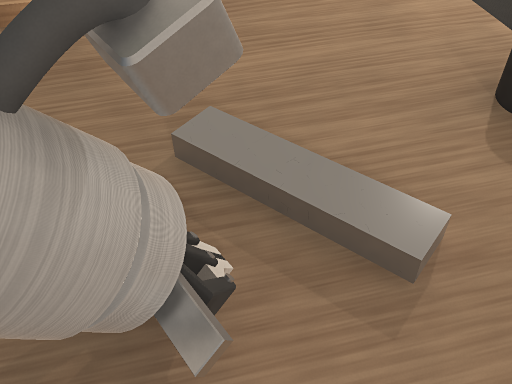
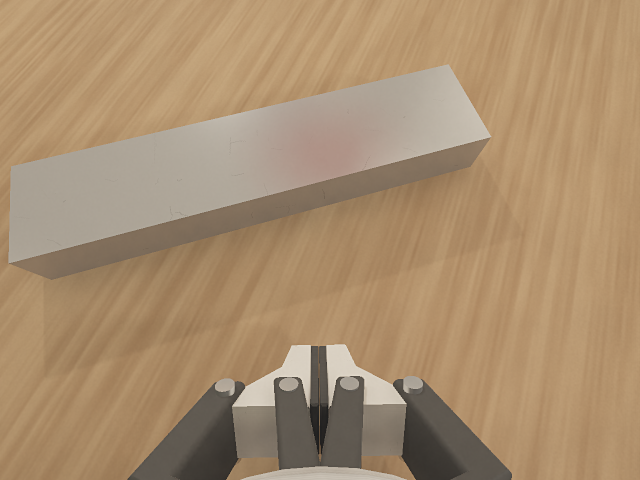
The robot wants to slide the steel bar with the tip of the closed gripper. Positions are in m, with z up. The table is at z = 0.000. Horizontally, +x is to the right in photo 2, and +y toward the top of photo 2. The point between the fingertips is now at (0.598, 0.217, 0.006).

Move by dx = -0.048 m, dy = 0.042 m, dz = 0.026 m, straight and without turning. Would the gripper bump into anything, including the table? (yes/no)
no

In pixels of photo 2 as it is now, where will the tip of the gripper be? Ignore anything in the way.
(146, 201)

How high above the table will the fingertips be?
0.032 m
